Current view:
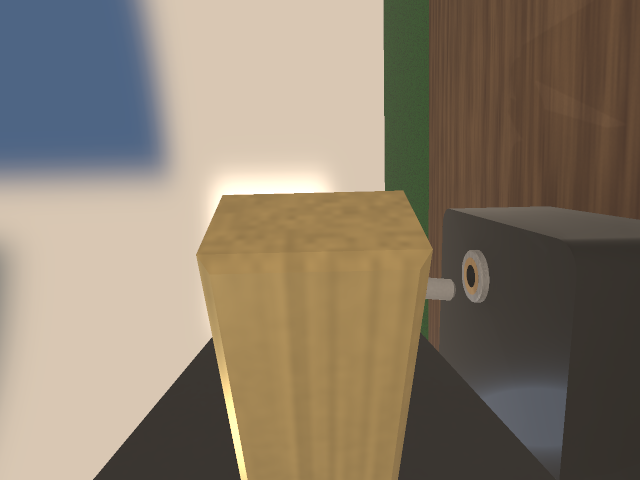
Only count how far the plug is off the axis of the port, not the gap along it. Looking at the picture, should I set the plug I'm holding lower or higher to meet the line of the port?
higher
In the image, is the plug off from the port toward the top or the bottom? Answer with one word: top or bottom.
bottom
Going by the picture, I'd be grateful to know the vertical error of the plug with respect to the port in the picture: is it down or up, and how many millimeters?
Down, 4.1 mm
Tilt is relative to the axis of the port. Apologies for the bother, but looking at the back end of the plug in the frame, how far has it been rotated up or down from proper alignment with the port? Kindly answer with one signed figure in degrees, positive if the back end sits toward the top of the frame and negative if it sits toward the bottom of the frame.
+5°
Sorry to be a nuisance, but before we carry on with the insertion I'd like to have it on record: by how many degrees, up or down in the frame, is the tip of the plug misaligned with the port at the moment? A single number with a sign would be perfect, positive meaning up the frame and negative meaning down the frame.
-5°
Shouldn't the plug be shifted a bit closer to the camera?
No
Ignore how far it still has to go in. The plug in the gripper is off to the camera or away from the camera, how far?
To the camera, 5.8 mm.
